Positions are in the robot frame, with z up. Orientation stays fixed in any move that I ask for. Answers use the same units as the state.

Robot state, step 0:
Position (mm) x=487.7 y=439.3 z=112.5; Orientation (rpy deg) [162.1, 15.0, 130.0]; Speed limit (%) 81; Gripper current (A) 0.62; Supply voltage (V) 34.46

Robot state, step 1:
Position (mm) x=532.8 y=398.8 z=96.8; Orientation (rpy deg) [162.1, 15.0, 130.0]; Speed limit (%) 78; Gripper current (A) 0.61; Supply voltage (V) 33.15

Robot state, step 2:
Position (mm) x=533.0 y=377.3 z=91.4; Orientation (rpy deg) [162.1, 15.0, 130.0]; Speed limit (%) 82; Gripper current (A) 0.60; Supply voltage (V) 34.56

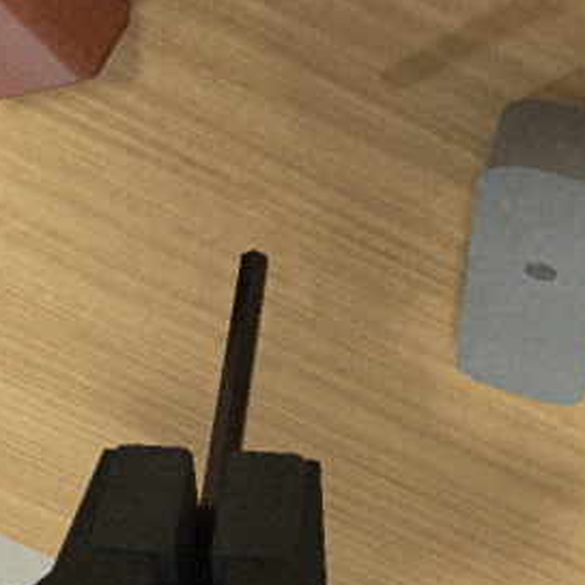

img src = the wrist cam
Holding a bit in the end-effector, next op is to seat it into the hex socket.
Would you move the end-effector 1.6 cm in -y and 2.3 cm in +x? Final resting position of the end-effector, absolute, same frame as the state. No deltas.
x=556.0 y=361.3 z=91.4
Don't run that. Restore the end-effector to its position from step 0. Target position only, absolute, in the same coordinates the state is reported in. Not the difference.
x=487.7 y=439.3 z=112.5
